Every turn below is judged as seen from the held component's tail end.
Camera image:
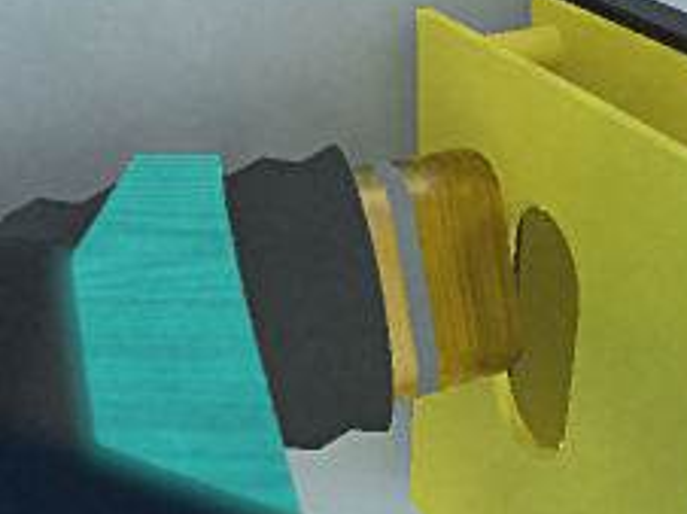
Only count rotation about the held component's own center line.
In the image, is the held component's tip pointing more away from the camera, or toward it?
away

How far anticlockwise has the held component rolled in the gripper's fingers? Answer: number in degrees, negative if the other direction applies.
30

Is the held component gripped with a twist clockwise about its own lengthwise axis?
no
